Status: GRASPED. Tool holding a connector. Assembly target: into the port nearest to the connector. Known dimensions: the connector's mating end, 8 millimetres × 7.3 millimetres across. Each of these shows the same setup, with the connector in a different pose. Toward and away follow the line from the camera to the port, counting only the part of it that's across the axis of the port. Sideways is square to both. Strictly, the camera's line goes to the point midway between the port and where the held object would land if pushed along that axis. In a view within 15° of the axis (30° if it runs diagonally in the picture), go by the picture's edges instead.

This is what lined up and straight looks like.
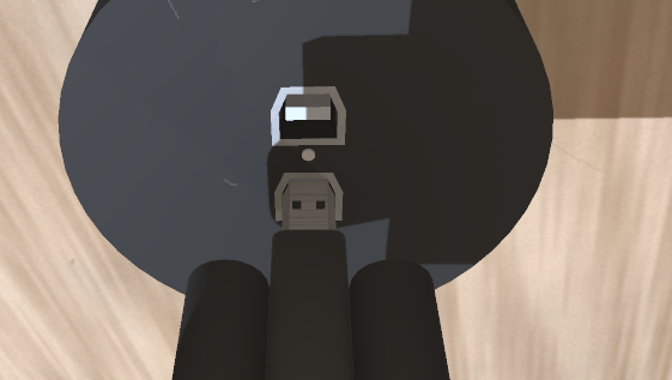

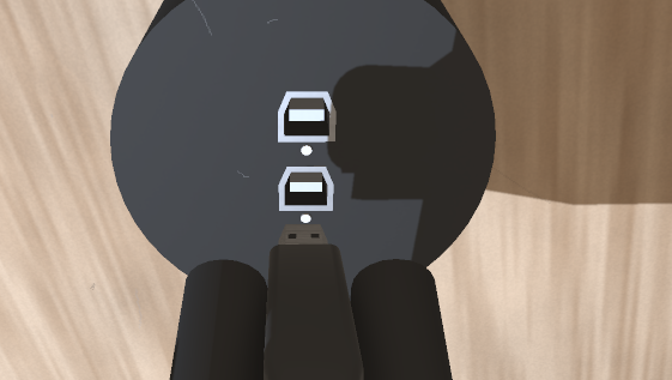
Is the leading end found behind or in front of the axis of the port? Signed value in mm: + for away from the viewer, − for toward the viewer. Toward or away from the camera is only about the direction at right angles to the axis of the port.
-3.6
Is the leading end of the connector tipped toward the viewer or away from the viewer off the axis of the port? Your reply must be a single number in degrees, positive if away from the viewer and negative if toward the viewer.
13
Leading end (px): (302, 244)

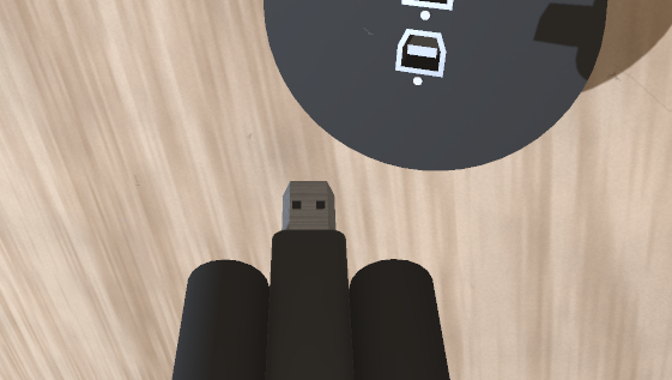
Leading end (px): (308, 197)

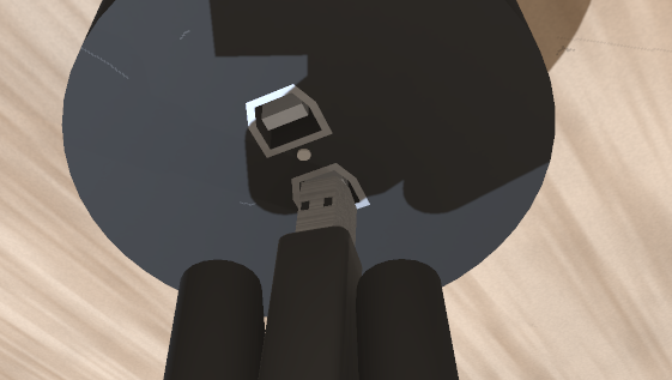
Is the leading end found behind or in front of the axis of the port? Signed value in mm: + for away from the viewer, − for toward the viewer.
0.0
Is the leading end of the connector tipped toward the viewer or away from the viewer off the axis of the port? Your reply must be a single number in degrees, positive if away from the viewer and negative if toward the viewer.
-1
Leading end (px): (325, 195)
